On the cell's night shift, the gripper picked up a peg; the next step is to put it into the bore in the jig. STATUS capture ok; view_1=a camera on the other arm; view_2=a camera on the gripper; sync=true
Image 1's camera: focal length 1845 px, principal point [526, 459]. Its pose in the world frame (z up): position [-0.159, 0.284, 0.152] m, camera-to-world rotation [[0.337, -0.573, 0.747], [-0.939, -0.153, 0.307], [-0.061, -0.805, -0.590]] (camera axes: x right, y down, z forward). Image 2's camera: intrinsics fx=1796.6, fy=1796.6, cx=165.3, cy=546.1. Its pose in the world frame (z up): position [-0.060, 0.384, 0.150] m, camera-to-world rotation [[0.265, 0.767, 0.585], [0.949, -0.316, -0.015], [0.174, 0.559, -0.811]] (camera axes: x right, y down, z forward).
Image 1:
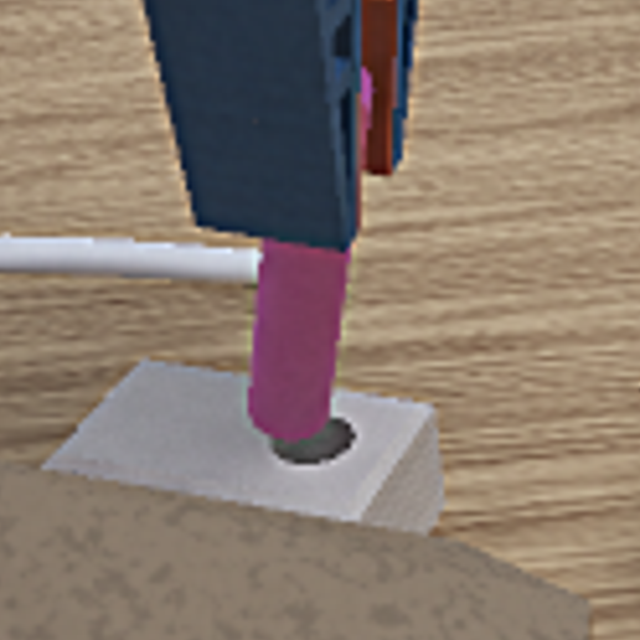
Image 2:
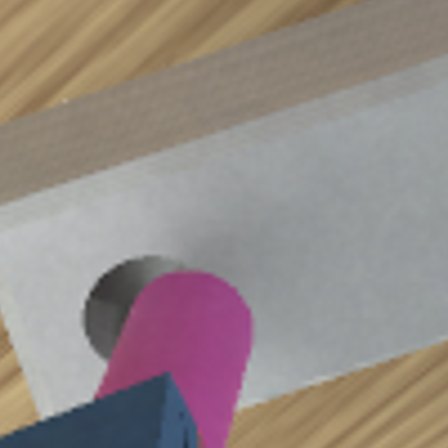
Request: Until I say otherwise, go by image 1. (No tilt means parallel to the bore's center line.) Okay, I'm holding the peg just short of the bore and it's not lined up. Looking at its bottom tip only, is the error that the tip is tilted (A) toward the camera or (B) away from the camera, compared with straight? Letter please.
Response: B
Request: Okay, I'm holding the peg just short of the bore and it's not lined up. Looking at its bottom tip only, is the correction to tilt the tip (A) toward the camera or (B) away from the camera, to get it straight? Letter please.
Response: A
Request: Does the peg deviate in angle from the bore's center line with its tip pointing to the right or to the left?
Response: Left
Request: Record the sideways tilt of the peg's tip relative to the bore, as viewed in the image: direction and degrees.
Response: Left, 10°
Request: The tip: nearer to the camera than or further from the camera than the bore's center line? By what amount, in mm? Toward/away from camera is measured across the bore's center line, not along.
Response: Further, 2.1 mm
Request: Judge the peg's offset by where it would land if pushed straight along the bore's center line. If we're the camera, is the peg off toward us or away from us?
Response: away from us
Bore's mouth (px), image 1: [312, 439]
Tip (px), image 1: [288, 409]
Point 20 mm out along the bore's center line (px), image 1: [292, 311]
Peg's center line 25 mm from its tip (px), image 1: [303, 275]
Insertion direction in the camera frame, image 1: [0.06, 0.81, 0.59]
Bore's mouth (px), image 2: [146, 314]
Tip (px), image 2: [191, 329]
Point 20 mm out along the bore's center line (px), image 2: [188, 430]
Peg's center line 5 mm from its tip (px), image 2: [183, 353]
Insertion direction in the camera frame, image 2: [-0.17, -0.56, 0.81]
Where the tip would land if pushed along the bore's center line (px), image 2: [183, 308]
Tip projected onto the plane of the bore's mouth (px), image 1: [292, 433]
